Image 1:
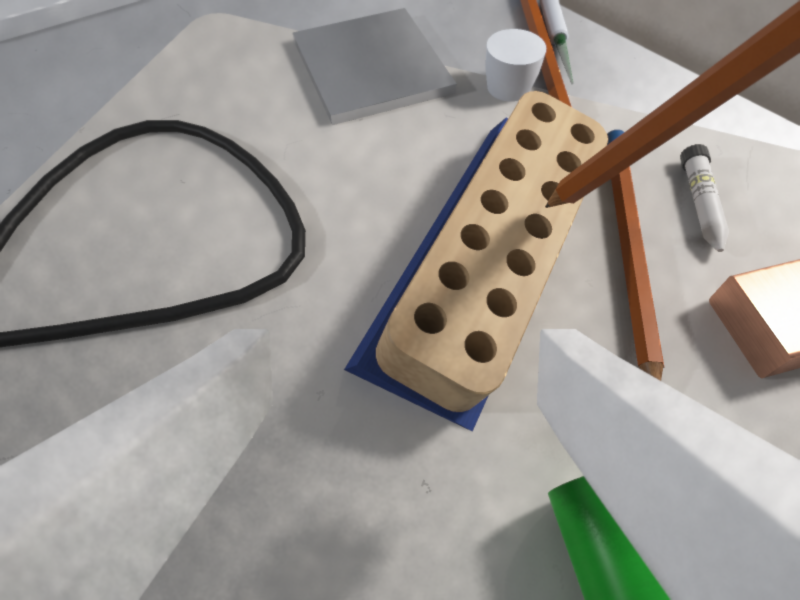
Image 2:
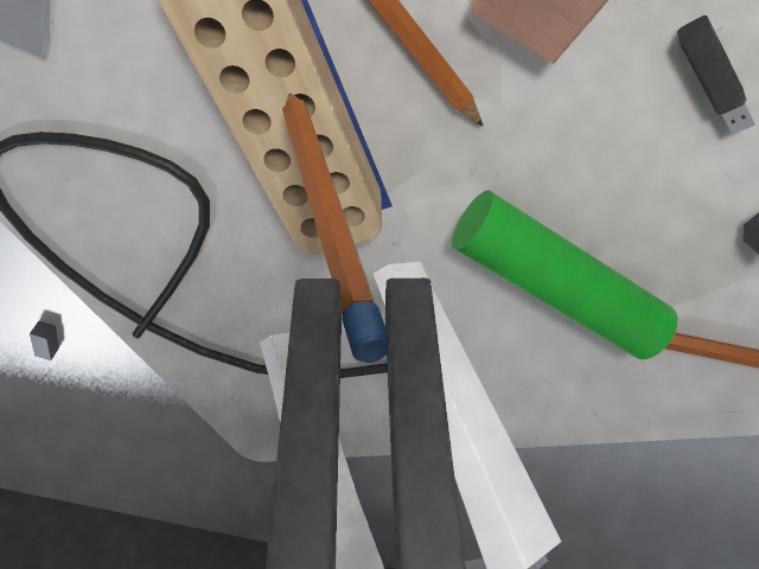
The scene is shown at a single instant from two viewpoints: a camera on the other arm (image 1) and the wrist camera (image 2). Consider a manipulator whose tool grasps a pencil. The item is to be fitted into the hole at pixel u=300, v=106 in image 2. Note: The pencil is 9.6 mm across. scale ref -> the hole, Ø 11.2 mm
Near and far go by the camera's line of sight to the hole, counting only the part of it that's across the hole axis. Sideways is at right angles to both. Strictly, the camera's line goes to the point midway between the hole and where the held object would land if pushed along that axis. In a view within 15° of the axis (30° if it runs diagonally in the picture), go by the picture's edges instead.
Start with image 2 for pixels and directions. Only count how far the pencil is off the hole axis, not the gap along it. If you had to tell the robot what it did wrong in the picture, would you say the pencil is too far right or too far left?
I'd say it's too far left.

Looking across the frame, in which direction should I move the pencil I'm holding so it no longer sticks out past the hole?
To the right.

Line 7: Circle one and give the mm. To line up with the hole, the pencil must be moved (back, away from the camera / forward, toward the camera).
Back, away from the camera, 6.0 mm

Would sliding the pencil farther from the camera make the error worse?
No

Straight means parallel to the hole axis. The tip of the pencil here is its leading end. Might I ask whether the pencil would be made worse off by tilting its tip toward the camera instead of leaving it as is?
No

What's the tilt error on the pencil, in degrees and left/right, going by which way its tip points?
12° left

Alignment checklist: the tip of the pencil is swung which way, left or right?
left

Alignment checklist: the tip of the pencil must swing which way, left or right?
right
